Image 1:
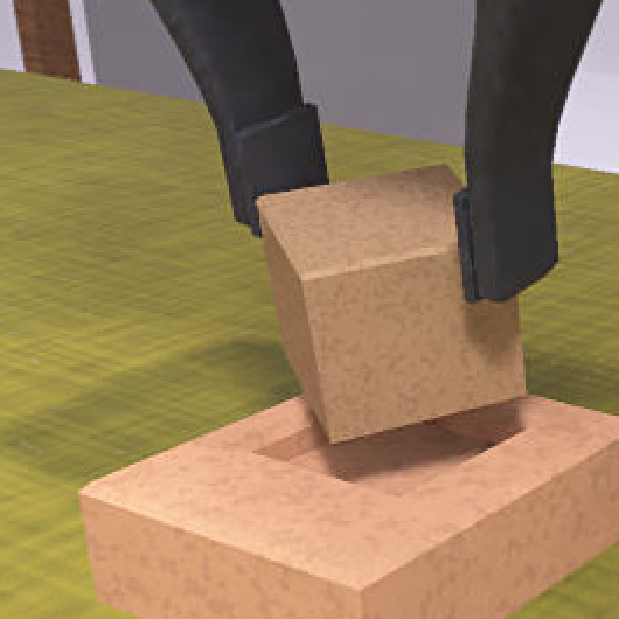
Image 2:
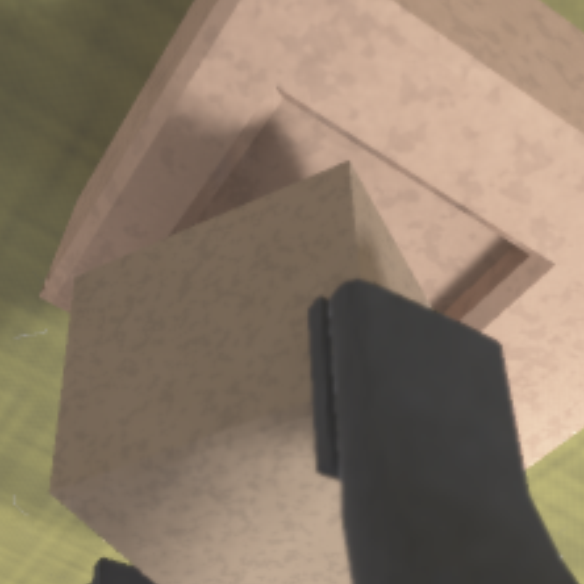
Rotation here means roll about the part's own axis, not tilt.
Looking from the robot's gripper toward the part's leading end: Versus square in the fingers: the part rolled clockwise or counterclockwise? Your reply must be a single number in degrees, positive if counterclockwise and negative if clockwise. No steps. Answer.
-32
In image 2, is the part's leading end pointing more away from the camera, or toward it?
away
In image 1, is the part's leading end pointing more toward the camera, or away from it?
away
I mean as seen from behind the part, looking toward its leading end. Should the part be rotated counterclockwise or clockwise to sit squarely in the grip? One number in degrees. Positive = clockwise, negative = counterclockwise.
-32
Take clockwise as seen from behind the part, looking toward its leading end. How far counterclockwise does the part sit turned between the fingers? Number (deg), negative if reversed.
-32
